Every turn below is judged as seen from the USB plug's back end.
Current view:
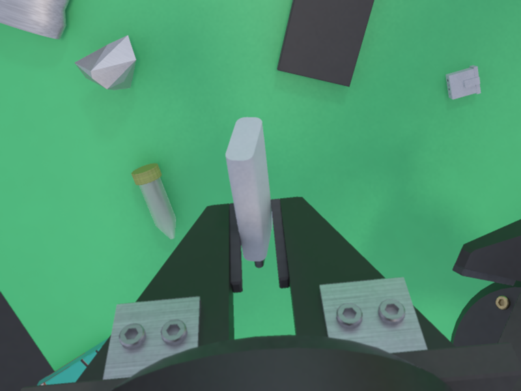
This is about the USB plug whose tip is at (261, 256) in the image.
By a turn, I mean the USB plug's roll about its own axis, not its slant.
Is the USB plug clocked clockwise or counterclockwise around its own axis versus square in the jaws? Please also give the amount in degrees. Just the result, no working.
clockwise, 12.5°
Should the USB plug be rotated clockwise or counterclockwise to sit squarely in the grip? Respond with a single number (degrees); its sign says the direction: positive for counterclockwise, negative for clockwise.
12.5
